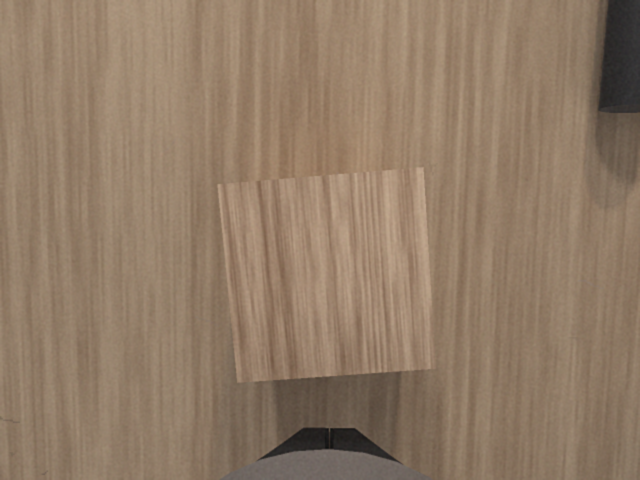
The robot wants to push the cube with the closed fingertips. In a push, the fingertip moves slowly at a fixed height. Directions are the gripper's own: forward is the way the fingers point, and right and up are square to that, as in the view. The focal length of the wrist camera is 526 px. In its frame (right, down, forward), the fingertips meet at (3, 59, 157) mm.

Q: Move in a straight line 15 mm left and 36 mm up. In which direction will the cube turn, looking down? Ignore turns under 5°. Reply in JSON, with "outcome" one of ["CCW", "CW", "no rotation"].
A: {"outcome": "CW"}

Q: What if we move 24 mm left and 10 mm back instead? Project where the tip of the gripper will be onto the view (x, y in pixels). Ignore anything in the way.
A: (243, 454)
